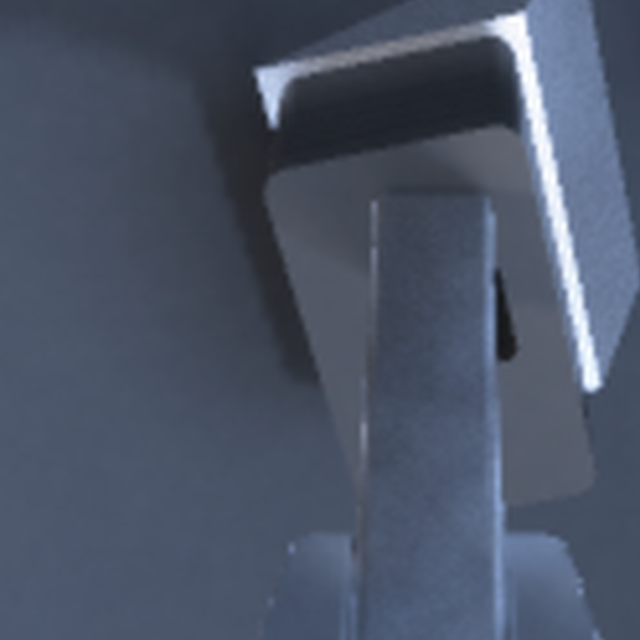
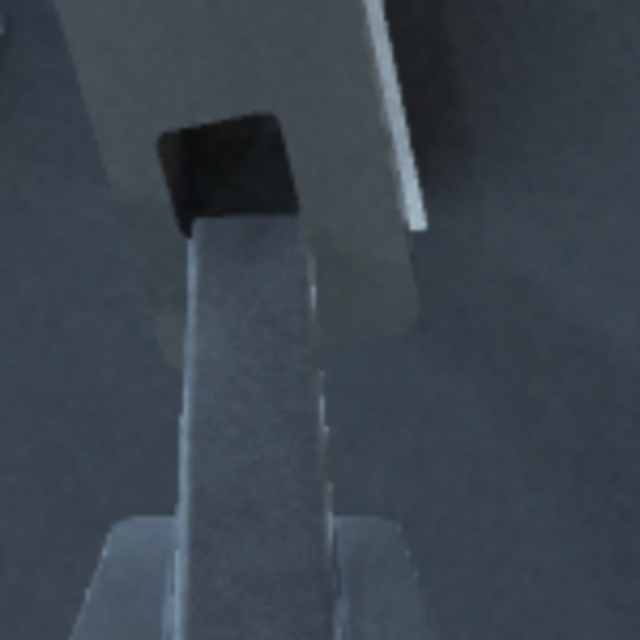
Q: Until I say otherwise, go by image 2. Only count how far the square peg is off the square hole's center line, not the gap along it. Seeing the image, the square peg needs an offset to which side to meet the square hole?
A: The left
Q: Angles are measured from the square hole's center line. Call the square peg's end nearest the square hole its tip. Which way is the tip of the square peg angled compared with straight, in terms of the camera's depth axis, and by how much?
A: Away from the camera, 4°
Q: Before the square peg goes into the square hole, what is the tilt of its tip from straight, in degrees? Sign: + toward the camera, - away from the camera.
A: -4°
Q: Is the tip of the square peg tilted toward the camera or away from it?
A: away
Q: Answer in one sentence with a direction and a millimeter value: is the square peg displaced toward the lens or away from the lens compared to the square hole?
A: It is displaced 11.0 mm away from the lens.
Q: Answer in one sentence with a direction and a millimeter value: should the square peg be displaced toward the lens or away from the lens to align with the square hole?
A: It should be displaced 11.0 mm toward the lens.
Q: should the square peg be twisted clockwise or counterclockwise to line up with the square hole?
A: counterclockwise
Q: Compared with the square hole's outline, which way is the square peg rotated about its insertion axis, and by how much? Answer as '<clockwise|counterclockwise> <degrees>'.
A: clockwise 13
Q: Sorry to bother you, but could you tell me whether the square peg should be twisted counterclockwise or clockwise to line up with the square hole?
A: Counterclockwise
